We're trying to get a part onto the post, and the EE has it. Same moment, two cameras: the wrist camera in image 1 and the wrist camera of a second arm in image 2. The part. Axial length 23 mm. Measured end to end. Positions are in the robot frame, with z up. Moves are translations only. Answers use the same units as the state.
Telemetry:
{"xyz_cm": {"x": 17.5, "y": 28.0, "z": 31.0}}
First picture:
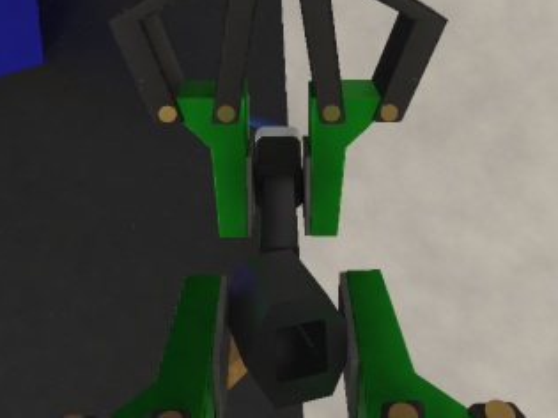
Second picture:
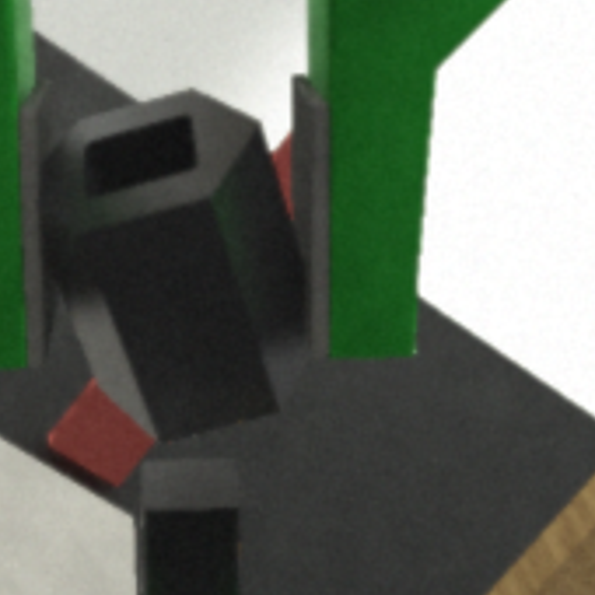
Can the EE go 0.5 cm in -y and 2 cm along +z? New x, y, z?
{"x": 17.5, "y": 27.5, "z": 33.0}
